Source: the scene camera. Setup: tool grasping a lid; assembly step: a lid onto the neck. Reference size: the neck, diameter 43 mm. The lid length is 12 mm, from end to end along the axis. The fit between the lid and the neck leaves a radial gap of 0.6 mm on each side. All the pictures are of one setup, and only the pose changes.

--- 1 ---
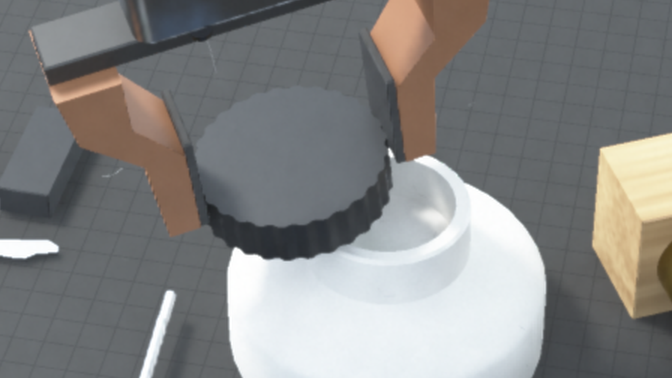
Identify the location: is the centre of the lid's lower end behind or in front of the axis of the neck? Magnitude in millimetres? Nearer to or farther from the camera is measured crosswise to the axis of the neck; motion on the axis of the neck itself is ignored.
Behind, 3 mm
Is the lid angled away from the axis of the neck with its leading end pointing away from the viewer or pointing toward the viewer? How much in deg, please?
Away, 3 degrees
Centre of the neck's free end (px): [386, 203]
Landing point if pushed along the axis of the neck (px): [295, 197]
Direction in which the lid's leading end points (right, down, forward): [0.13, 0.73, 0.67]

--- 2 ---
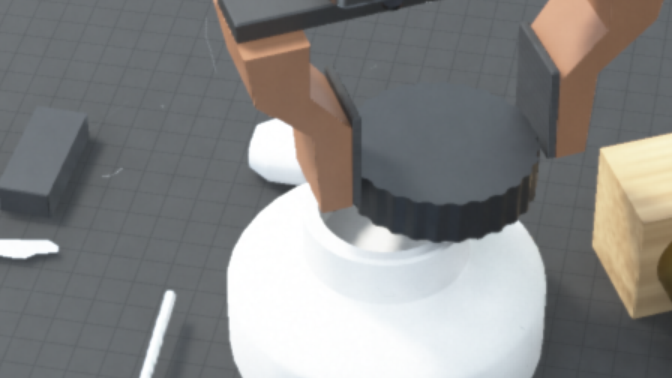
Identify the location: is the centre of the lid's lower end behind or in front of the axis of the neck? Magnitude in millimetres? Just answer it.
Behind, 5 mm
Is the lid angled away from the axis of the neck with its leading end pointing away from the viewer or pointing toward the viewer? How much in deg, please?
Toward, 3 degrees
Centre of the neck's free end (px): [386, 203]
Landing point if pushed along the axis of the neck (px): [438, 190]
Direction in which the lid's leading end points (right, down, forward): [-0.01, 0.81, 0.59]

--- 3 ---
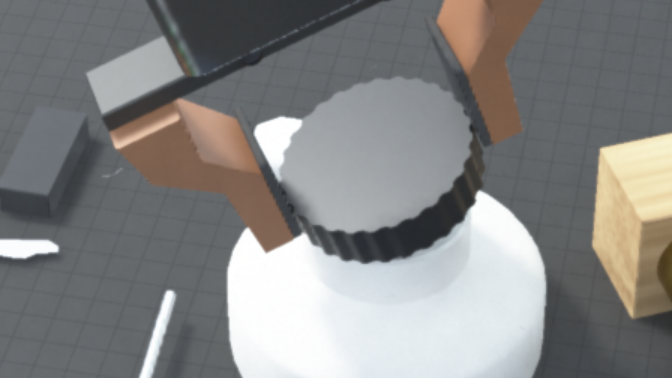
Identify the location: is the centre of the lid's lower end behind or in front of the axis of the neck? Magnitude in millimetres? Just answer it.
In front, 4 mm
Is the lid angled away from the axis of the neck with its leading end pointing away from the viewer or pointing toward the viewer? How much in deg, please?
Away, 7 degrees
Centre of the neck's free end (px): [386, 203]
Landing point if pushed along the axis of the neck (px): [388, 213]
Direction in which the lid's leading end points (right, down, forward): [0.31, 0.66, 0.68]

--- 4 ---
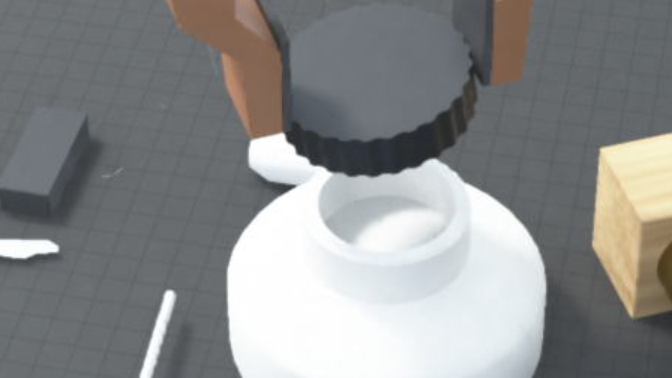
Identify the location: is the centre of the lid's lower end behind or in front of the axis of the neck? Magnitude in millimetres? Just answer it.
Behind, 6 mm
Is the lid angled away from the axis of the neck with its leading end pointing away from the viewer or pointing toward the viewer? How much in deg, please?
Away, 3 degrees
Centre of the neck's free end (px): [386, 203]
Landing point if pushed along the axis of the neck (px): [377, 186]
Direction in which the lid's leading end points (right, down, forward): [0.16, 0.74, 0.66]

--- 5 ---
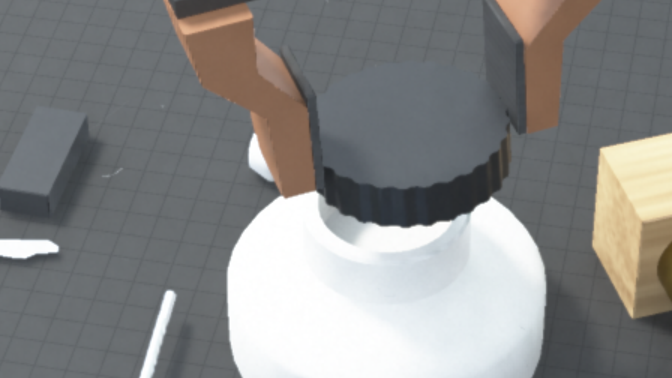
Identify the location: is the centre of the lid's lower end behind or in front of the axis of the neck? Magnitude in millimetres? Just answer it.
In front, 9 mm
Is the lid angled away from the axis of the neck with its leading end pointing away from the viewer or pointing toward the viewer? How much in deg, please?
Toward, 3 degrees
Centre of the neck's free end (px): [386, 203]
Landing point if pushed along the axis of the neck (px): [408, 226]
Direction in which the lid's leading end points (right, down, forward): [0.09, 0.80, 0.59]

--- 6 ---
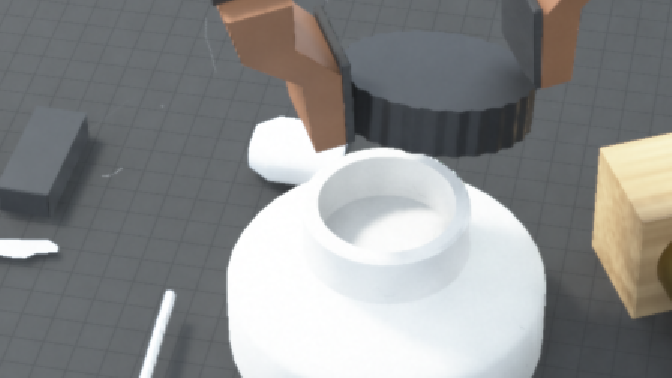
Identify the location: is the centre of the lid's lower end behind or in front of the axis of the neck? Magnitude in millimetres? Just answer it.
Behind, 10 mm
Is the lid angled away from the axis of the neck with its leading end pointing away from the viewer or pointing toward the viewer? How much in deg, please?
Toward, 16 degrees
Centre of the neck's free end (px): [386, 203]
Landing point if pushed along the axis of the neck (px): [431, 177]
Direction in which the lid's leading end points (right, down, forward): [-0.07, 0.92, 0.40]

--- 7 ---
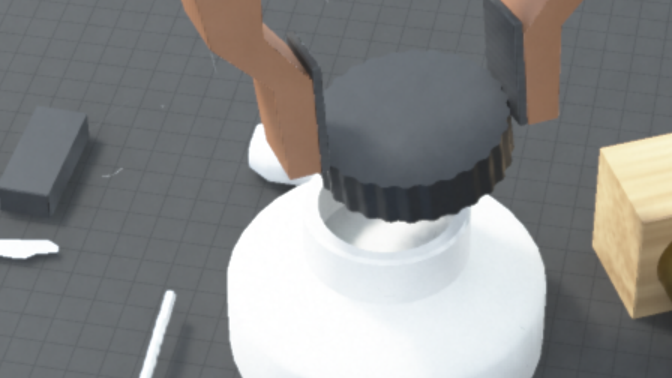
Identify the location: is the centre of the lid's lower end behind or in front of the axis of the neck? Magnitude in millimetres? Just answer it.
Behind, 2 mm
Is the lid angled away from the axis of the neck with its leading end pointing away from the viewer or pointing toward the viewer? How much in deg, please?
Away, 2 degrees
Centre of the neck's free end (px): [386, 203]
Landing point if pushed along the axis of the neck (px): [414, 197]
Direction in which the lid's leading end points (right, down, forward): [0.14, 0.74, 0.65]

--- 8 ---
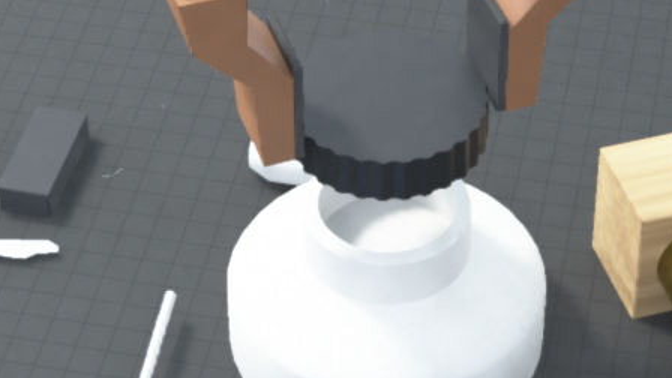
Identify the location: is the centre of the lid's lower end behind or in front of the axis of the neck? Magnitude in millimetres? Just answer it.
0 mm
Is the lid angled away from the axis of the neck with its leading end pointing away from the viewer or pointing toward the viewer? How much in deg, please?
0 degrees
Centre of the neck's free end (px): [386, 203]
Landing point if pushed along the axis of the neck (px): [386, 203]
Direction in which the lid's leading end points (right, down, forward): [0.02, 0.77, 0.64]
